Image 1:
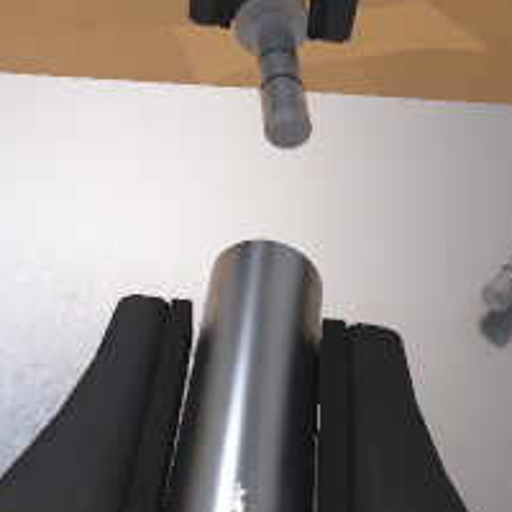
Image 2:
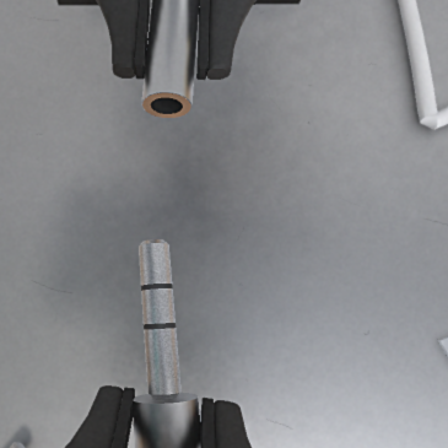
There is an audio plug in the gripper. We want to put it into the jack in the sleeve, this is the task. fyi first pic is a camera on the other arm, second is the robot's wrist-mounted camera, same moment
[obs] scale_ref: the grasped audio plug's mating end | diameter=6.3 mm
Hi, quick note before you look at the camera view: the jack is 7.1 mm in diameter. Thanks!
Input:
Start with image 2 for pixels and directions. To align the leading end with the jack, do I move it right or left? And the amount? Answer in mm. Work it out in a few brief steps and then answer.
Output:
Leading end at (153, 241), jack at (166, 106)
Gap along the axis ≈ 29.7 mm
Pushed straight in, it lands at (164, 112)
Its miss has a component of 1.5 px left
Scale that way ≈ 4.51 px/mm
Offset = 1.5 / 4.51 = 0.3 mm
Answer: Right, 0.3 mm

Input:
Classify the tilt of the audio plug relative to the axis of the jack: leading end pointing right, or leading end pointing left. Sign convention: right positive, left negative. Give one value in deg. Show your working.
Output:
Leading end at (153, 241)
30 mm back along its center line: (164, 397)
If it were straight, that would be at (139, 396)
The difference has a component of 25.0 px right
At about 5.33 px/mm, that's 25.0 / 5.33 = 4.7 mm
Its back end leans asin(4.7 / 30) = 9° that way, so its leading end points left
Answer: -9

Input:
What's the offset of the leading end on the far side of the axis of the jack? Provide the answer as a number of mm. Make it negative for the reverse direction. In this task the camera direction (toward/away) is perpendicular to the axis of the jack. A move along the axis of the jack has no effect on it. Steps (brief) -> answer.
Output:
Image 2: leading end at (153, 241), jack at (166, 106)
Image 1: leading end at (288, 133), jack at (266, 284)
Let g be the gap along the axis, d the offset away from image 2's camera, and s the offset to the right in image 2
s ≈ -0.3 mm
In image 2 it looks 27.2 mm out along the axis: 0.87 g + 0.5 d = 27.2
In image 1 it looks 18.7 mm out along the axis: 0.7 g - 0.71 d - 0.06 s = 18.7
Solving: g = 29.6 mm, d = 2.9 mm
Answer: 2.9

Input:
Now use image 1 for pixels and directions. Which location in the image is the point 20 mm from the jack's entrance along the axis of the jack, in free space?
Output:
(280, 160)

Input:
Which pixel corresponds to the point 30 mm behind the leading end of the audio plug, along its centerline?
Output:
(271, 26)

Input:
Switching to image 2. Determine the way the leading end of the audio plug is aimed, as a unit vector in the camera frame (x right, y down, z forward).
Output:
[-0.05, -0.96, 0.26]

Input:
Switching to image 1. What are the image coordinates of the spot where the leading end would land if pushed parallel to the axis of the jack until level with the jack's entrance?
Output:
(269, 307)

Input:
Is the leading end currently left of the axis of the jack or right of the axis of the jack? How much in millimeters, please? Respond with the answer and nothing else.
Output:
Right, 0.6 mm
